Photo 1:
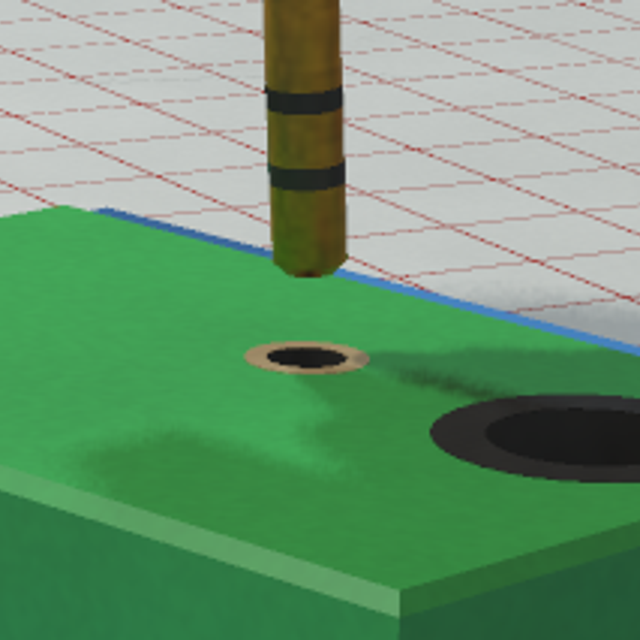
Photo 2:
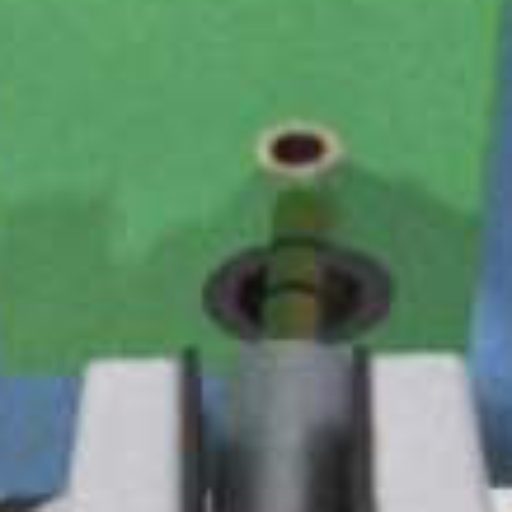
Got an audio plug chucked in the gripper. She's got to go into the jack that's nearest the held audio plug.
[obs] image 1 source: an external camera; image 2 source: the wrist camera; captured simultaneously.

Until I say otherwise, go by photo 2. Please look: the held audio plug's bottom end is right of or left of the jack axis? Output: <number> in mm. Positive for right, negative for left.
0
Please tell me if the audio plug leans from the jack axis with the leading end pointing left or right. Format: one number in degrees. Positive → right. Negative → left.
4
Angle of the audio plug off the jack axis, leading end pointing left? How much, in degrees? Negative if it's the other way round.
-4
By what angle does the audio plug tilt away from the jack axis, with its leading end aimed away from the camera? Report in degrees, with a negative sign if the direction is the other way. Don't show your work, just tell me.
0
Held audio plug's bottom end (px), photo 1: [310, 270]
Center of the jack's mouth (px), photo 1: [307, 358]
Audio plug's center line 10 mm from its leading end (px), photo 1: [302, 54]
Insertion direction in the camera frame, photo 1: [-0.04, 0.93, 0.36]
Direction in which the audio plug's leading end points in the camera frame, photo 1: [0.01, 0.91, 0.41]
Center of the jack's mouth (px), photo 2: [298, 148]
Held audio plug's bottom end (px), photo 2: [300, 198]
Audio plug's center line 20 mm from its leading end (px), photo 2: [284, 458]
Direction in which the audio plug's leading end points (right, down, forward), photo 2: [0.06, -0.86, 0.50]
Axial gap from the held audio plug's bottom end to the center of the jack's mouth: 4 mm
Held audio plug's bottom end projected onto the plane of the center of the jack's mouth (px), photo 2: [299, 149]
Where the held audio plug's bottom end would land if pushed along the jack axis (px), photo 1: [308, 358]
